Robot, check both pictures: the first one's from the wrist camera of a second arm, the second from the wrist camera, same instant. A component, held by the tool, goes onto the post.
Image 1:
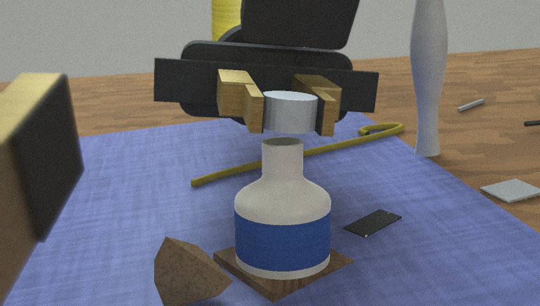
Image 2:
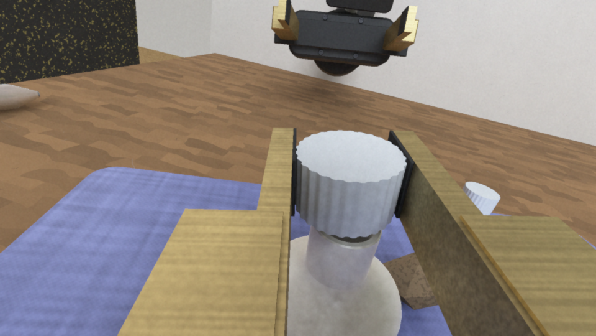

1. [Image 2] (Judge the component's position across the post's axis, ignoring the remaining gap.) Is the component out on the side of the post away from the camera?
No
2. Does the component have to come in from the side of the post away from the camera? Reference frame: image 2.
No
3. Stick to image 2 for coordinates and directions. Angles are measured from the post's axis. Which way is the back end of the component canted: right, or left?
It's canted left.
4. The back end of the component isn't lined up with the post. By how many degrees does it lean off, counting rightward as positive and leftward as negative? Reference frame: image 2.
-5°
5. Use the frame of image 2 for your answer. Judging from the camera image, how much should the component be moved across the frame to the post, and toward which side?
2.1 mm toward the right
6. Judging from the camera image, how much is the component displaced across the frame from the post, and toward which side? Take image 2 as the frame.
2.1 mm toward the left
